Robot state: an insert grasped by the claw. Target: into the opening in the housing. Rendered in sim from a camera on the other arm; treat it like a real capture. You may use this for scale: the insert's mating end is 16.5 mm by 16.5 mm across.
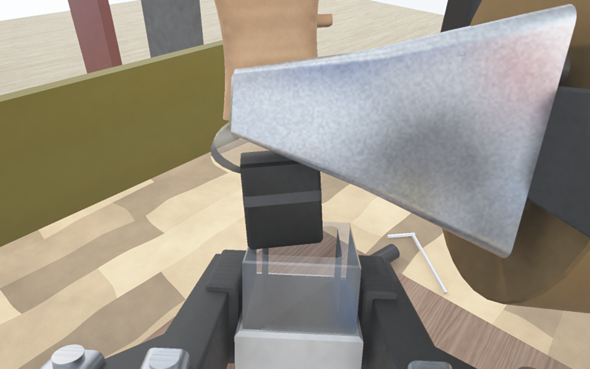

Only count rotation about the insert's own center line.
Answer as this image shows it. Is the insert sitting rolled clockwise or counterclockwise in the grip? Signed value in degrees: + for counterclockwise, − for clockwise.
+8
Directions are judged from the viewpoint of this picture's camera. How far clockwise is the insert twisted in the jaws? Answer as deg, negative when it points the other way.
-8
